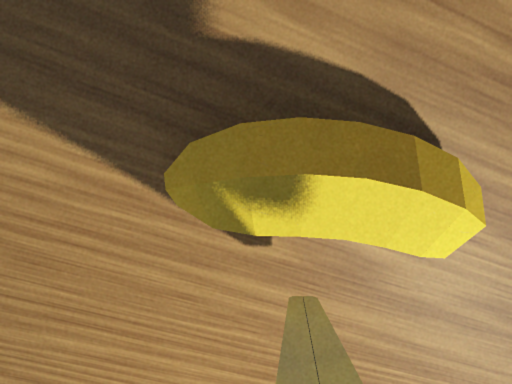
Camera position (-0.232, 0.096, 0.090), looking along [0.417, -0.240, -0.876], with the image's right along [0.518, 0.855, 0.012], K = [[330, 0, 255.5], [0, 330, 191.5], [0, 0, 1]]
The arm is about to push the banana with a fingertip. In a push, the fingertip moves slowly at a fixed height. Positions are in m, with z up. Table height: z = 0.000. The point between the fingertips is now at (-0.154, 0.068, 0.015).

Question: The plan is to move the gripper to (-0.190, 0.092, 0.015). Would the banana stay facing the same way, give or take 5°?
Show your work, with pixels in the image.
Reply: The push goes from (301, 301) to (322, 178).
In the image, it goes mostly up.
The center of mass is at (336, 189). Projected to the push's height, it's at (338, 194).
The push's line passes left of the center of mass.
Pushing up, left of the center of mass, turns it clockwise.
Answer: No.

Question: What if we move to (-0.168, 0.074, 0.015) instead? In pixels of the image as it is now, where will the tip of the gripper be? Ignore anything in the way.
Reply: (301, 263)
